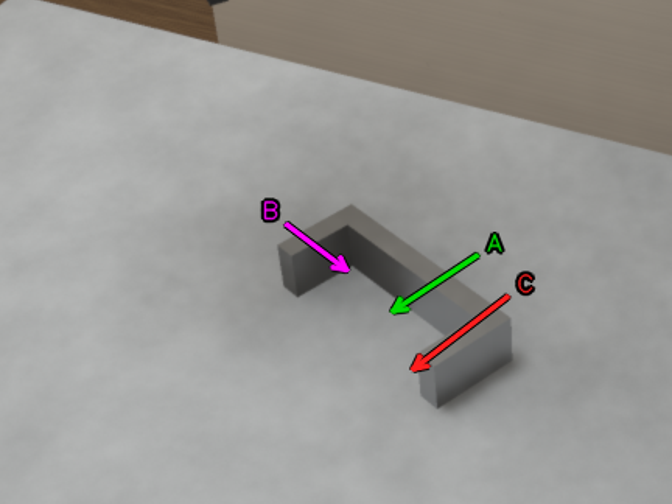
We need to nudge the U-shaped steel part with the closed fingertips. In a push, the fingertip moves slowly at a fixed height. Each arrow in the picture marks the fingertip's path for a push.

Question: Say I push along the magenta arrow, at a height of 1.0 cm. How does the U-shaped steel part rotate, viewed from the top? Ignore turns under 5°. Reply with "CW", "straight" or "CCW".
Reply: straight
